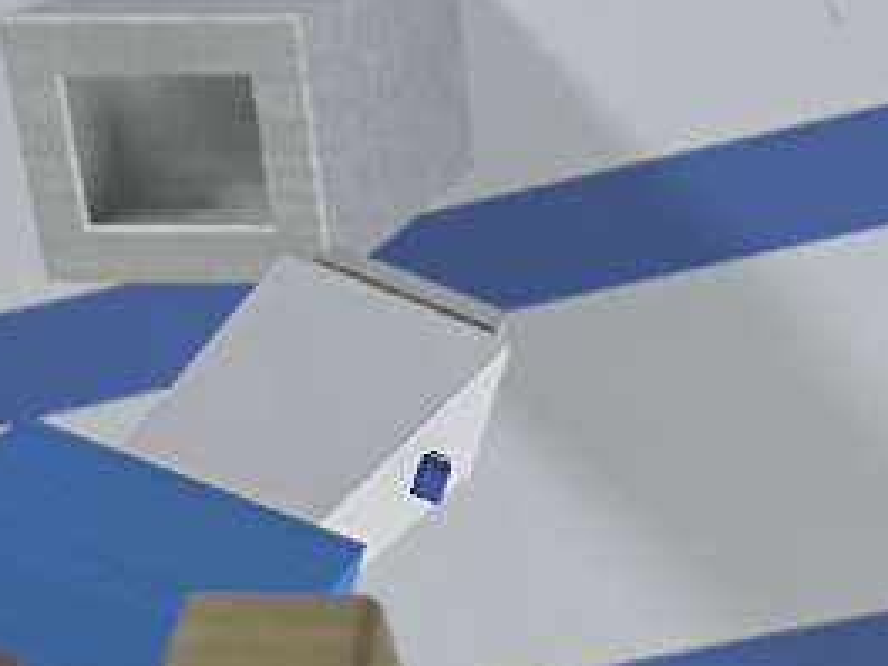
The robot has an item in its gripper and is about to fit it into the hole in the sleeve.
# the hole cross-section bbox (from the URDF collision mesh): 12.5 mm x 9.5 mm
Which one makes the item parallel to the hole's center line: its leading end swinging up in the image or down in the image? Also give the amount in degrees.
0°
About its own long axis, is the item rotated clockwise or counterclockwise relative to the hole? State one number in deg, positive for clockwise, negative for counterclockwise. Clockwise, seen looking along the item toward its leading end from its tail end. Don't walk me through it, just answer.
22
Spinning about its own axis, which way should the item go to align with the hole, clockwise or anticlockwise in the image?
It should go anticlockwise.
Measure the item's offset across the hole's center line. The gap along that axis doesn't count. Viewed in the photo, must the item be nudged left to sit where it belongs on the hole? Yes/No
Yes
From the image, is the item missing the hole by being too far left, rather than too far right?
No
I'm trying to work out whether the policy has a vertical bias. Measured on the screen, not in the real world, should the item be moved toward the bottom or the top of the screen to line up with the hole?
Top
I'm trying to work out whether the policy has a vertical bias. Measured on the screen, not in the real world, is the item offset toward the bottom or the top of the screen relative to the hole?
Bottom
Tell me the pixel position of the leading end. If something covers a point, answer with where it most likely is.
(407, 337)
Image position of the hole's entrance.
(166, 153)
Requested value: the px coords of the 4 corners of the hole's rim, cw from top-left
(60, 77), (249, 77), (270, 227), (87, 226)
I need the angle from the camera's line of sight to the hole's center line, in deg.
23°
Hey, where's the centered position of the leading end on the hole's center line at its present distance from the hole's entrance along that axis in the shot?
(82, 194)
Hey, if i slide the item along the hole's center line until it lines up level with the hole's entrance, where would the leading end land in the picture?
(459, 284)
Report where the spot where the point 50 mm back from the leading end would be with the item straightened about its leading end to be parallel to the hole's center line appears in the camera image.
(94, 655)
